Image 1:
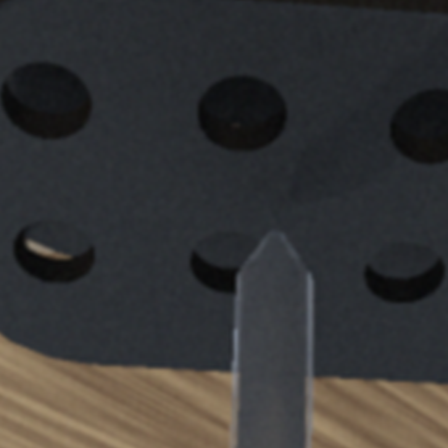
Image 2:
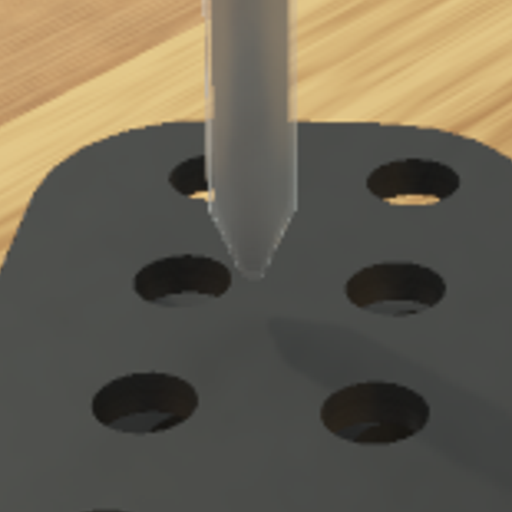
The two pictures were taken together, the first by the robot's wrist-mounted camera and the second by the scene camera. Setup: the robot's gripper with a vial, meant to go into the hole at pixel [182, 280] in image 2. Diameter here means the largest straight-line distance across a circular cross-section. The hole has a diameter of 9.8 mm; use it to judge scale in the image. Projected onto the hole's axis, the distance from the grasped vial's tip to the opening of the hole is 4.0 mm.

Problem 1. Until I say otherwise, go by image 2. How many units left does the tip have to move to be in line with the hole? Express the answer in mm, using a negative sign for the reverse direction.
6.9
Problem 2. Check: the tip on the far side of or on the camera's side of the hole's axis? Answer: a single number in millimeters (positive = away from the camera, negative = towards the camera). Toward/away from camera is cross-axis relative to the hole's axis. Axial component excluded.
-6.1
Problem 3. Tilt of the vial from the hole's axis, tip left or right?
left
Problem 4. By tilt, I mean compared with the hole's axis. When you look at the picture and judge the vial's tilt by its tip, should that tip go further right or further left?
The tip should go further right.
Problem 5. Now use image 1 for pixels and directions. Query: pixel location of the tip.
x=275, y=237
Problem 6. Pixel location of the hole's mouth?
x=230, y=263
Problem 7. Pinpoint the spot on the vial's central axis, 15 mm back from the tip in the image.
x=273, y=329
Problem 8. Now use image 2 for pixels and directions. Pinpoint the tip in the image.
x=252, y=274
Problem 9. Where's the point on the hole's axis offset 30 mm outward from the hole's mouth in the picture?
x=162, y=6
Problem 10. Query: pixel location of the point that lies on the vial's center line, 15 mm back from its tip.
x=251, y=135
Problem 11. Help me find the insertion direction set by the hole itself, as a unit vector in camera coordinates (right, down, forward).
[0.06, 0.88, 0.46]
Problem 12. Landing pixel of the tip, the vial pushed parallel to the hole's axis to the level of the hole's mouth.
x=254, y=309
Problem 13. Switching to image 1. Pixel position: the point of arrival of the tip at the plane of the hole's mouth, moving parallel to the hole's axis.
x=275, y=213
